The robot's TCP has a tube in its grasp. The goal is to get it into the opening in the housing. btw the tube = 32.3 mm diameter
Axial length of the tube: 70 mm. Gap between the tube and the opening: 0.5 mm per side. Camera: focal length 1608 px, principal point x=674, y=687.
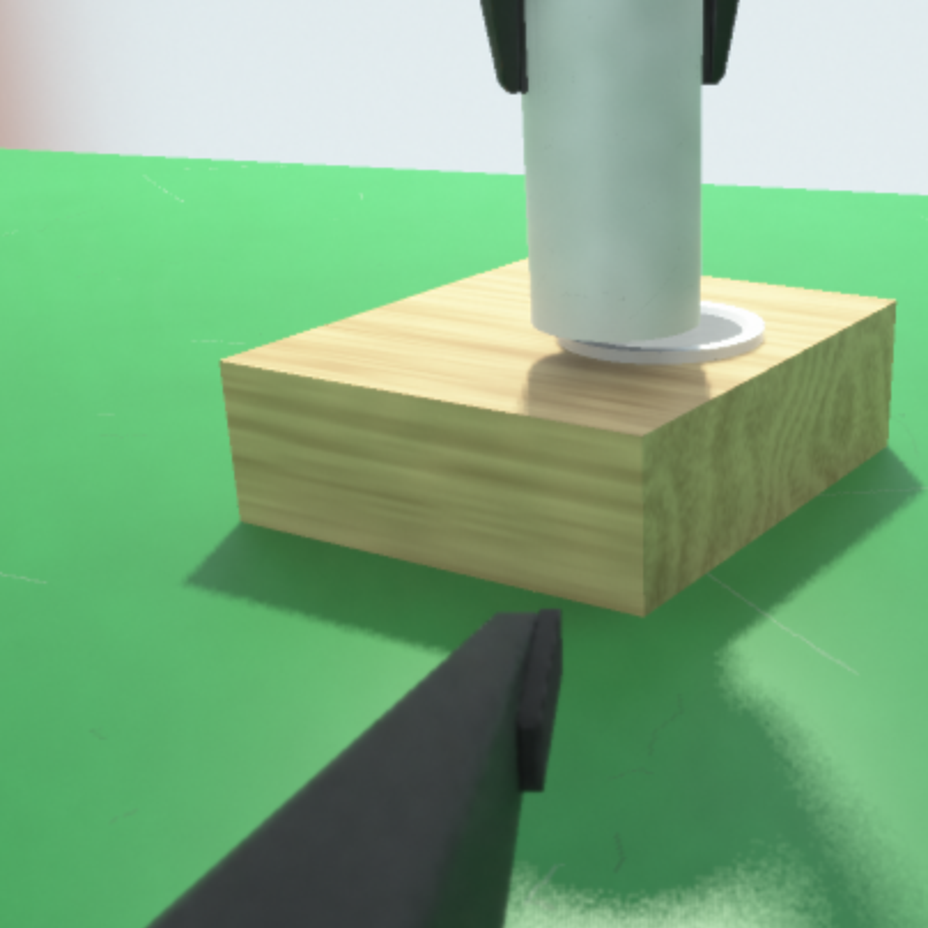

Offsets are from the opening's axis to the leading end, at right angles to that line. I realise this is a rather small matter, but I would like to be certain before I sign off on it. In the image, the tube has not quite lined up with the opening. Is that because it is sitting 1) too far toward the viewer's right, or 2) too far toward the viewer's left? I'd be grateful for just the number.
2
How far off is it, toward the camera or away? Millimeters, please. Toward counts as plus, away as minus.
+16.2 mm
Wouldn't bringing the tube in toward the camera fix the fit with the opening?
No
